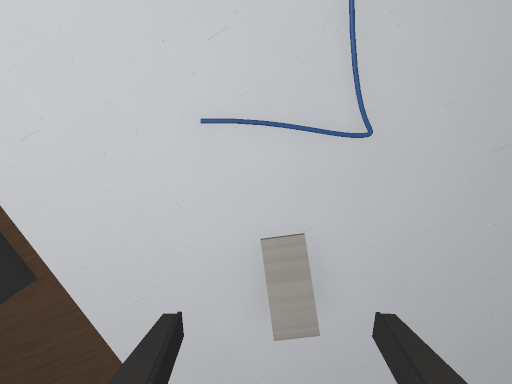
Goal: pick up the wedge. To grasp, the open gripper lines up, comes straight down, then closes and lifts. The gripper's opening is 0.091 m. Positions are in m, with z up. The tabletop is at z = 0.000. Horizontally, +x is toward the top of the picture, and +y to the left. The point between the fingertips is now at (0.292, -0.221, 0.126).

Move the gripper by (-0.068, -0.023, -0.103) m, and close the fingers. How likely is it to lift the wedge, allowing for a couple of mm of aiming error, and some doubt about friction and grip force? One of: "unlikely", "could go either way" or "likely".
could go either way

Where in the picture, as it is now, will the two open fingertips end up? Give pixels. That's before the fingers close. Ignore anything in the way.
(243, 298) and (340, 298)

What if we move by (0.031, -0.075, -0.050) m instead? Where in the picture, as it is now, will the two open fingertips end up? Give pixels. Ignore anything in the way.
(319, 223) and (463, 223)

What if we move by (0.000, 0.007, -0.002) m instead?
(169, 320) and (357, 320)

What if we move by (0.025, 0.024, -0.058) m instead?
(169, 227) and (303, 227)

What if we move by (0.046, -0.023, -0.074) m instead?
(239, 190) and (367, 189)

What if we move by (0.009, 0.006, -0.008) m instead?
(174, 296) and (356, 296)

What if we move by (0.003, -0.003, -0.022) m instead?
(199, 288) and (361, 289)
